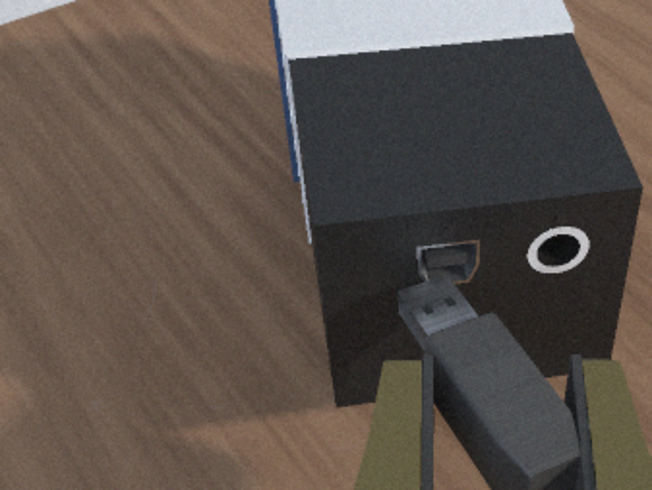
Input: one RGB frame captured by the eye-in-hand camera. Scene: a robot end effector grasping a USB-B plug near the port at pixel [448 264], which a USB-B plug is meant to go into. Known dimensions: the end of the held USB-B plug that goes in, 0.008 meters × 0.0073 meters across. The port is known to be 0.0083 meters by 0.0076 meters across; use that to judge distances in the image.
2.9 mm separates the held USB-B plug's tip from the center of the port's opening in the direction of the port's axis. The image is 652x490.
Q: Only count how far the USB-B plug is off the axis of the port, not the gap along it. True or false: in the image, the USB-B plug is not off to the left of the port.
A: False
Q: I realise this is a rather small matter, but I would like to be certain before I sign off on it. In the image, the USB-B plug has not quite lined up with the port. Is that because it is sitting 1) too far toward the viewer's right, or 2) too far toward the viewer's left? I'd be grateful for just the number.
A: 2
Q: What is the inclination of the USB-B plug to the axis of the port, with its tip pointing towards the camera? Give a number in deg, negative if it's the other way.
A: -0.9
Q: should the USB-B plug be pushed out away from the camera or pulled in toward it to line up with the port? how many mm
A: pulled in toward the camera, 3.1 mm
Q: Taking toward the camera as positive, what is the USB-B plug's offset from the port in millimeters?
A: -3.1 mm
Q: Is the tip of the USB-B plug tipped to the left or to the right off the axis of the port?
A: left
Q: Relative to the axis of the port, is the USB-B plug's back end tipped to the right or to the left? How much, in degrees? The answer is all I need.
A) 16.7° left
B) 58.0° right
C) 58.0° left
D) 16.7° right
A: D
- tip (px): (422, 300)
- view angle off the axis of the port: 45.7°
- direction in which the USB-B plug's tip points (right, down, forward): [-0.47, -0.64, 0.61]
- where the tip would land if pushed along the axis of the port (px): (419, 286)
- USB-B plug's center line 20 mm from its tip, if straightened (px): (446, 405)
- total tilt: 16.7°
